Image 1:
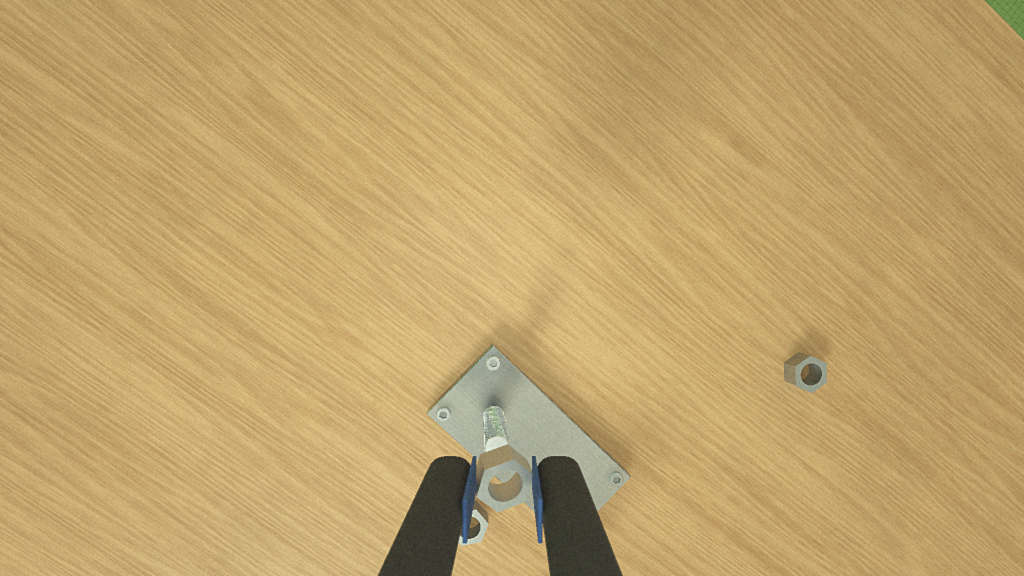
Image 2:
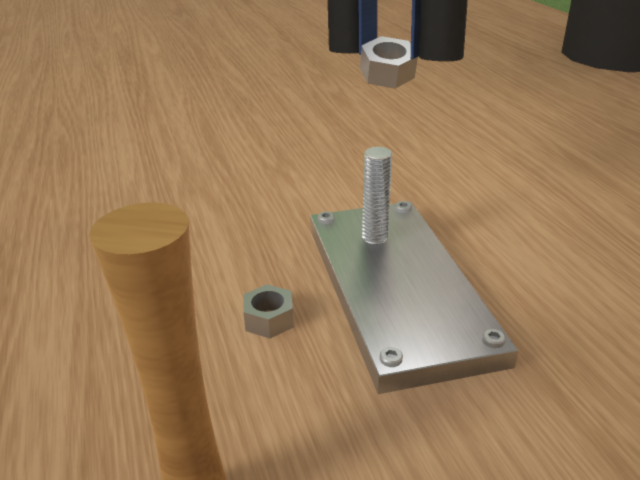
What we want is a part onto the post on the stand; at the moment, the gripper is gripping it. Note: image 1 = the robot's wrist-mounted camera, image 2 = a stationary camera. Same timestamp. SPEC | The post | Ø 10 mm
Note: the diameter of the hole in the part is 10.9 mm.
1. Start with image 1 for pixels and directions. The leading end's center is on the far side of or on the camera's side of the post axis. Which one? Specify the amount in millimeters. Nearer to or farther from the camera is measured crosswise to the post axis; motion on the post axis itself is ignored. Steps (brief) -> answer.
Image 1: leading end at [500, 469], post at [497, 448]
Image 2: leading end at [386, 74], post at [378, 152]
Let g be the gap along the axis, d the offset away from image 1's camera, and s the offset to the right in image 1
s ≈ 0.2 mm
In image 1 it looks 6.4 mm out along the axis: 0.4 g + 0.92 d = 6.4
In image 2 it looks 25.5 mm out along the axis: 0.9 g - 0.4 d - 0.16 s = 25.5
Solving: g = 26.4 mm, d = -4.5 mm
Final answer: Camera's side, 4.5 mm
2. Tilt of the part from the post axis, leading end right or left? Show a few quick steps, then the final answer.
Leading end at [500, 469]
10 mm back along its center line: [506, 489]
If it were straight, that would be at [501, 484]
The difference has a component of 4.6 px right
At about 3.33 px/mm, that's 4.6 / 3.33 = 1.4 mm
Its back end leans asin(1.4 / 10) = 8° that way, so its leading end points left
Final answer: Left
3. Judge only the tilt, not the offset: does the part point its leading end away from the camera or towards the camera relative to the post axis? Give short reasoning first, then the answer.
Leading end at [500, 469]
10 mm back along its center line: [506, 489]
If it were straight, that would be at [501, 484]
The difference has a component of 5.8 px away from the camera
At about 3.21 px/mm, that's 5.8 / 3.21 = 1.8 mm
Its back end leans asin(1.8 / 10) = 10° that way, so its leading end points towards the camera
Final answer: Towards
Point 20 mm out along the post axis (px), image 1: [499, 473]
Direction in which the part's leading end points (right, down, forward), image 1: [-0.23, -0.23, 0.95]
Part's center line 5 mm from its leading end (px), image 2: [388, 60]
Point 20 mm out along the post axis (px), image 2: [380, 96]
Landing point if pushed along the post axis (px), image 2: [383, 147]
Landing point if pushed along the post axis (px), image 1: [496, 436]
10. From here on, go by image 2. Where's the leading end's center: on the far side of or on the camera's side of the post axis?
Far side
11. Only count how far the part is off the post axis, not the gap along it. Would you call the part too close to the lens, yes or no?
No
